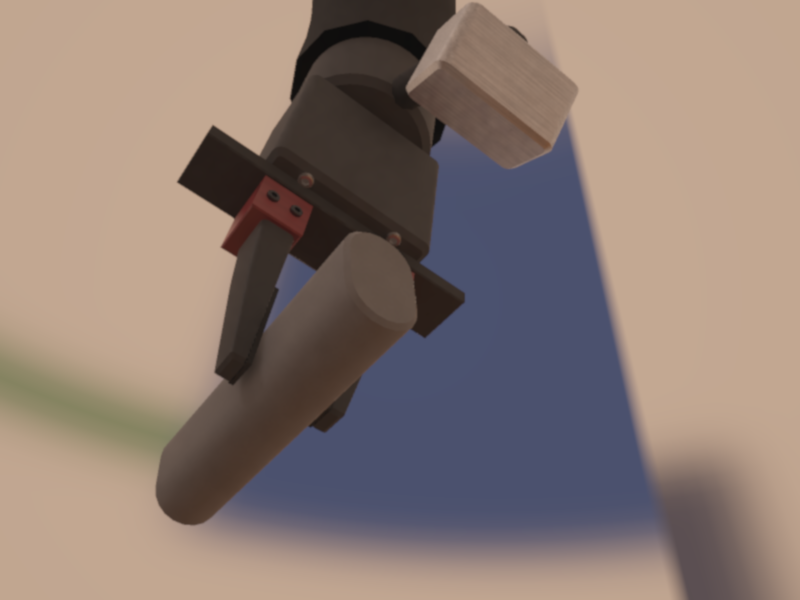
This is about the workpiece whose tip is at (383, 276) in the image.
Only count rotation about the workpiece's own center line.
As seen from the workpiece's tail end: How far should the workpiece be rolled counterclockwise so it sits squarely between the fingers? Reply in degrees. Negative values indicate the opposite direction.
+12.1

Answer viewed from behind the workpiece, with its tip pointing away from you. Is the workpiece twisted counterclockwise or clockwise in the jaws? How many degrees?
clockwise, 12.1°

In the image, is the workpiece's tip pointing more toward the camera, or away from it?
toward

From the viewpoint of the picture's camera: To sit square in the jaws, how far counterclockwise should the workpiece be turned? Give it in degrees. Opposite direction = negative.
-12.1

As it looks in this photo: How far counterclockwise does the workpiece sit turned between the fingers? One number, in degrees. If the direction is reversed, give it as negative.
+12.1
